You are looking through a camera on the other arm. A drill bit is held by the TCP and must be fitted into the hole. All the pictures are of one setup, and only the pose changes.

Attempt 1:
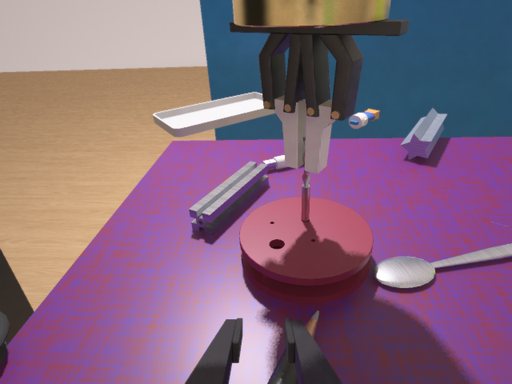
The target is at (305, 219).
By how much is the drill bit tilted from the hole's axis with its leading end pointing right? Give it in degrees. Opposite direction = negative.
0

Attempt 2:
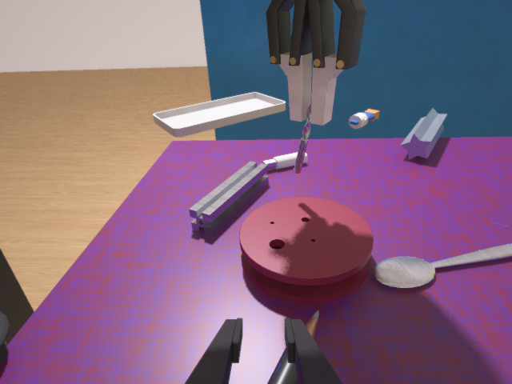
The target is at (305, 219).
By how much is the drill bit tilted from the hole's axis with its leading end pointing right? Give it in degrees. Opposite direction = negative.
-11

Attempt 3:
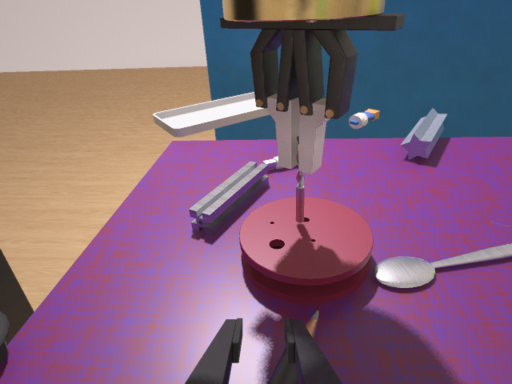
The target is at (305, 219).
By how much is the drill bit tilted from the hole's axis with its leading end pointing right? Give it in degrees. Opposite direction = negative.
0

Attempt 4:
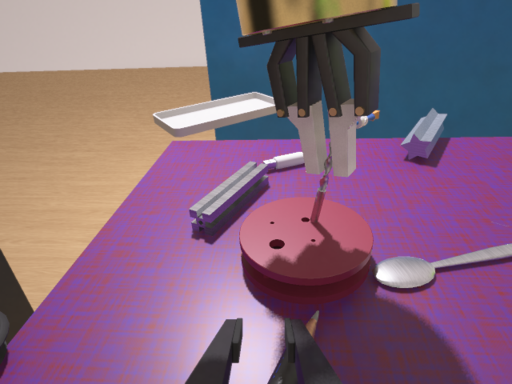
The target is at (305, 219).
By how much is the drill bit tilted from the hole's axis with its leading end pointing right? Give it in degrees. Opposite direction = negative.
-9

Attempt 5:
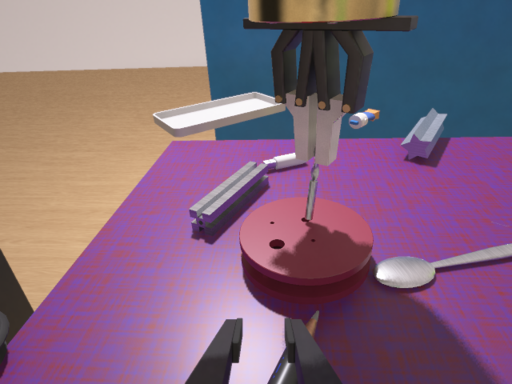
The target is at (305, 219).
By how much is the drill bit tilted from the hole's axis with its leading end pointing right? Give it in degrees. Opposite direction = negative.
-6
